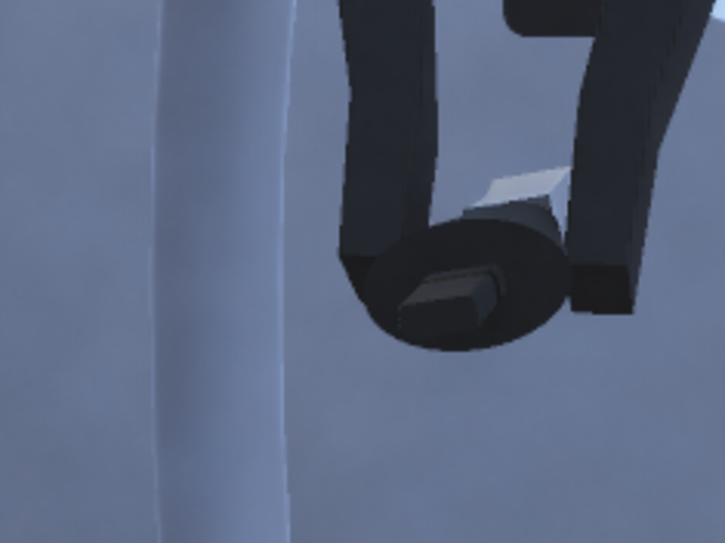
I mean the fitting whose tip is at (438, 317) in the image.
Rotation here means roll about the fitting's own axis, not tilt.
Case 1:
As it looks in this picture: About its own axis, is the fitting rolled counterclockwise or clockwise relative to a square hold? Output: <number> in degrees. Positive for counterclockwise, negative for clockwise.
11.9
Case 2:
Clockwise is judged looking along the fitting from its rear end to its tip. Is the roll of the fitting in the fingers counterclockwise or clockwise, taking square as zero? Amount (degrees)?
clockwise, 11.9 degrees
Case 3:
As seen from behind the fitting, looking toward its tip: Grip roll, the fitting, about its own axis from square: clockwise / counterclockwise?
clockwise
